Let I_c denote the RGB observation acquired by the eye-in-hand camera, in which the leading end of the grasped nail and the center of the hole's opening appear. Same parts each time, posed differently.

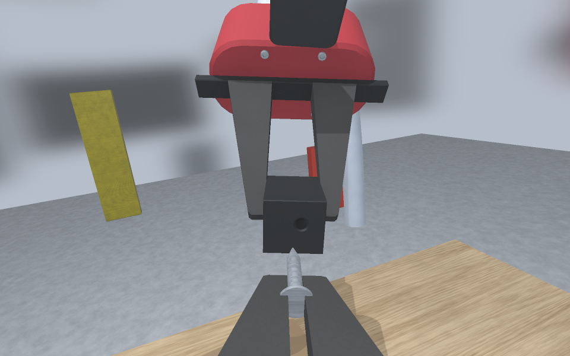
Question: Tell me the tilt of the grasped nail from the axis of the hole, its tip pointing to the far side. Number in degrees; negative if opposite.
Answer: 0
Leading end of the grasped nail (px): (292, 248)
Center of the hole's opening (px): (301, 224)

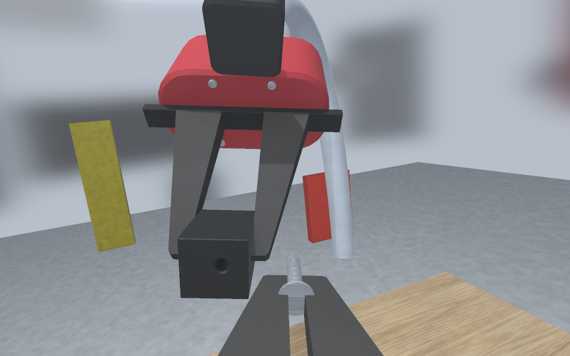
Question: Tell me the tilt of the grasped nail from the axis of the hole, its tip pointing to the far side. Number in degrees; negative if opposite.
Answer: 0
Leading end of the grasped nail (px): (292, 252)
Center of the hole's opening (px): (221, 265)

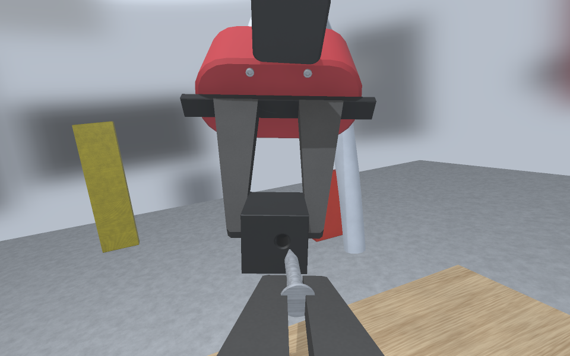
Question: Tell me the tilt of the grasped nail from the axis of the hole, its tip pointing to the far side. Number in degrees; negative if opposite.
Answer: -3
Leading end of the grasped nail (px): (289, 250)
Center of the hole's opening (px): (282, 241)

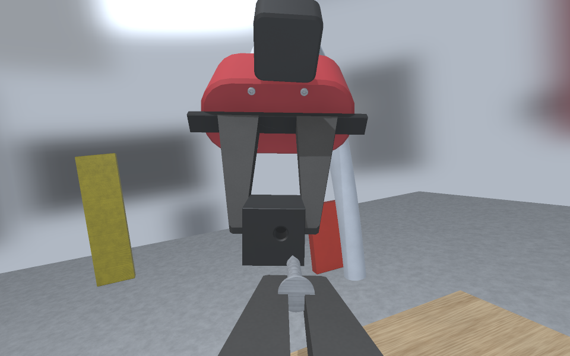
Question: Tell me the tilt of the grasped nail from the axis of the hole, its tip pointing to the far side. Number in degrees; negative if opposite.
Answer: 0
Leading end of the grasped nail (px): (292, 256)
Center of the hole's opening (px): (280, 233)

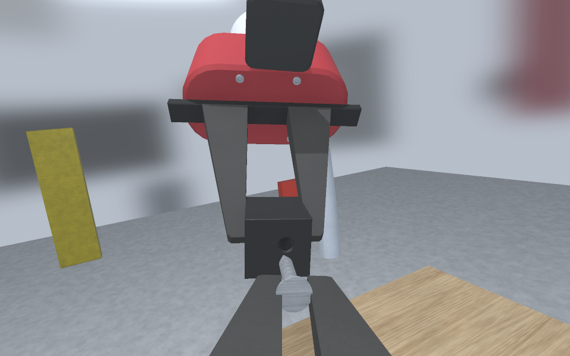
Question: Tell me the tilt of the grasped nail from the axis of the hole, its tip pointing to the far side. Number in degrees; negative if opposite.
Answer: 4
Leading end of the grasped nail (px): (283, 255)
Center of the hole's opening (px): (286, 244)

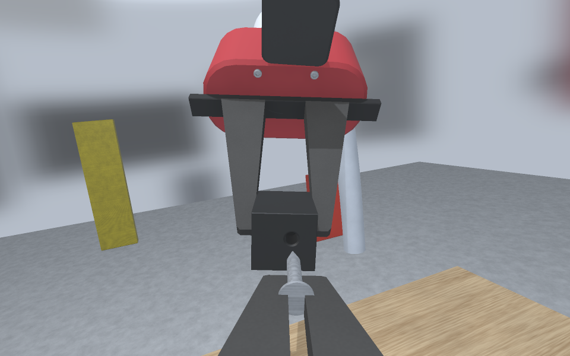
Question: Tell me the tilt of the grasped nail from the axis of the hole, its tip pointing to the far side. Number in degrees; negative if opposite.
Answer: 0
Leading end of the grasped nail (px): (292, 252)
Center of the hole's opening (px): (291, 238)

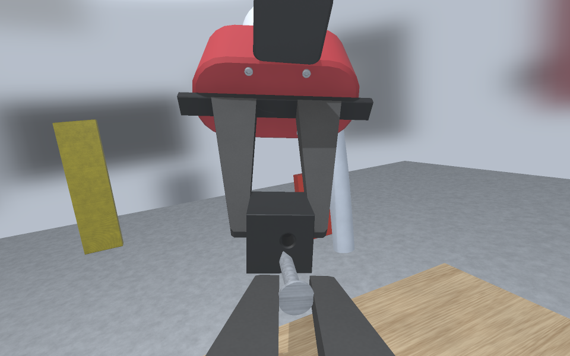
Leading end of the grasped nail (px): (283, 252)
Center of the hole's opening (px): (287, 240)

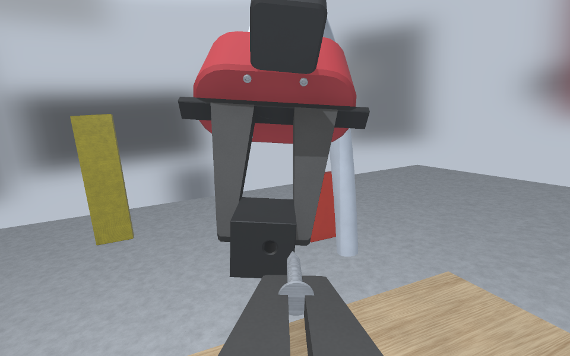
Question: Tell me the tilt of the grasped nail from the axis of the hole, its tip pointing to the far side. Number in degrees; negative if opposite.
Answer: 0
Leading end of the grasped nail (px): (292, 252)
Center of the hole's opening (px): (270, 247)
